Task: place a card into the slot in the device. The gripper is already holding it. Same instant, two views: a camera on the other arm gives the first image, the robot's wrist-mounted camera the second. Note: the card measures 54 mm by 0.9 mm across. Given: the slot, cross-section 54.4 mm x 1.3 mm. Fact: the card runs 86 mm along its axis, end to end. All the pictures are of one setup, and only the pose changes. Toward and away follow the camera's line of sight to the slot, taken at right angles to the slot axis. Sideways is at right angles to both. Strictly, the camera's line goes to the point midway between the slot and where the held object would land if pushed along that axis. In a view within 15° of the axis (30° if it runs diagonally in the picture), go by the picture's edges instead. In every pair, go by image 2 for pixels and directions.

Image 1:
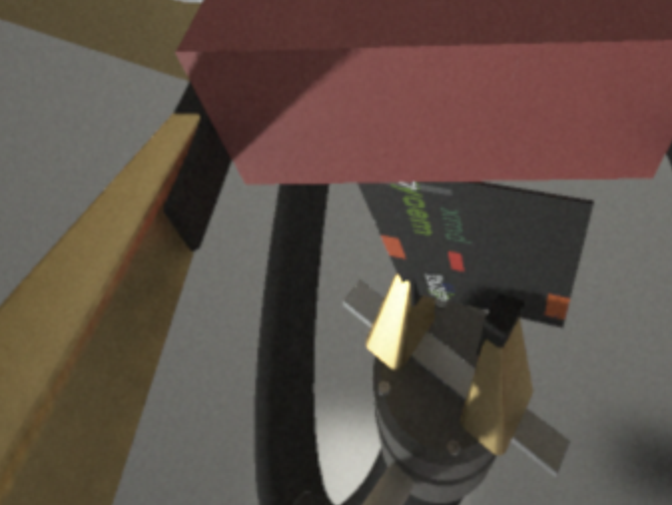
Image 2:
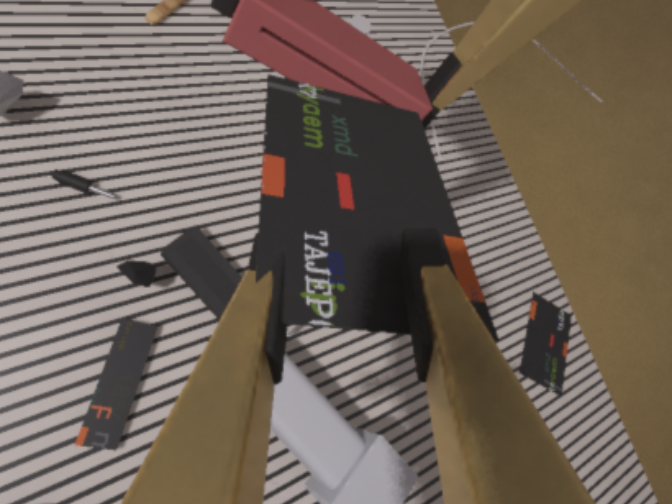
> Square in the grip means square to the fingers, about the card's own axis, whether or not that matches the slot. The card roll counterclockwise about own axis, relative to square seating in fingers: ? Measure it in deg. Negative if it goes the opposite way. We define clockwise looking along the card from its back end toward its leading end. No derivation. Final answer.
-21
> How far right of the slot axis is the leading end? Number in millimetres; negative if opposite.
4.2

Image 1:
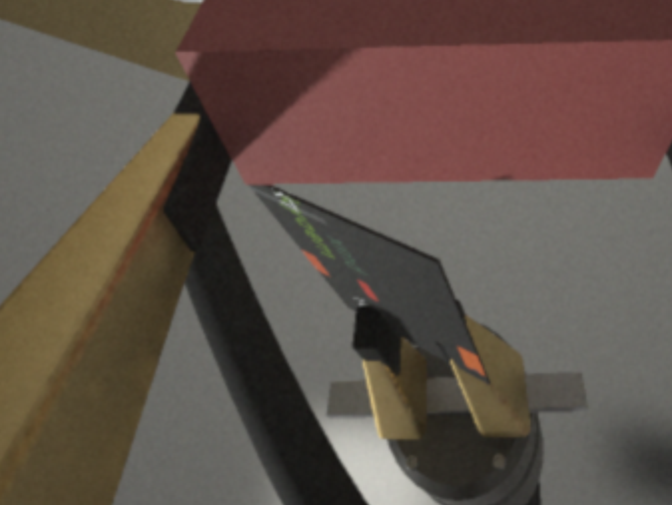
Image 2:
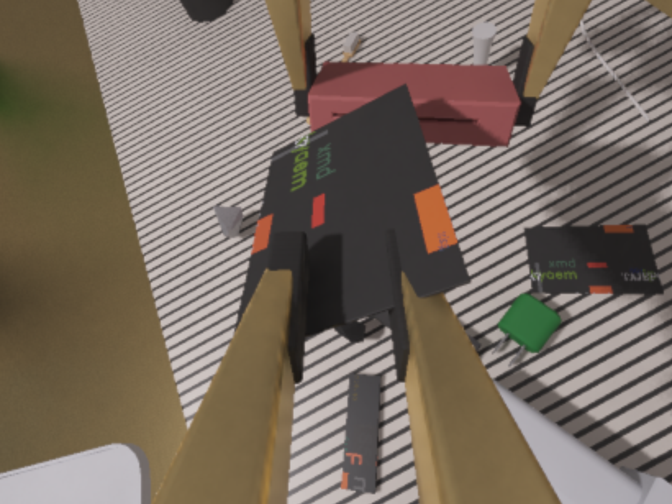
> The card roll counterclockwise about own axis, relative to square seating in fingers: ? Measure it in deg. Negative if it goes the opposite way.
27
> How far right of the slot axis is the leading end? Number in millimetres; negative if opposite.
-24.3

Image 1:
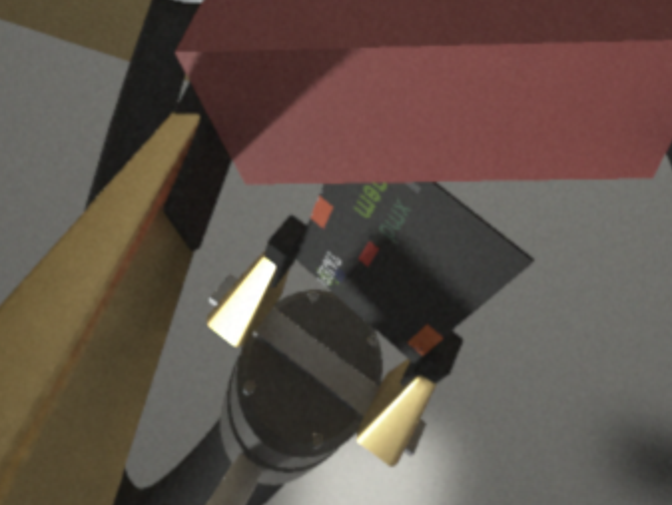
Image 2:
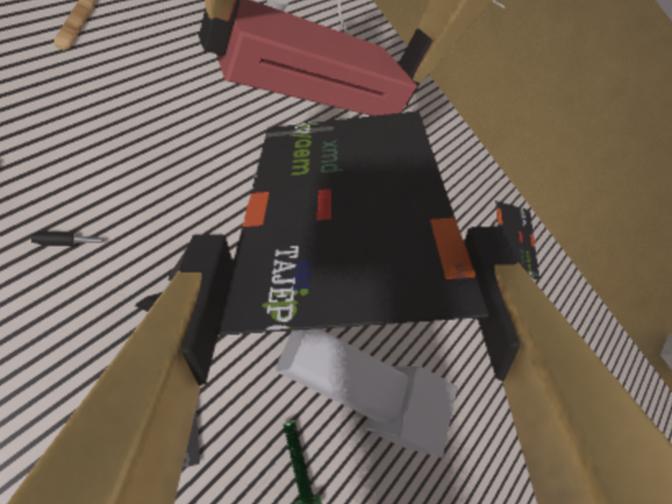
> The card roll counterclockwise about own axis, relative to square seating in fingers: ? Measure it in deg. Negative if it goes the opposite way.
5
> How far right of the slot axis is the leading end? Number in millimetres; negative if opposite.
-3.6
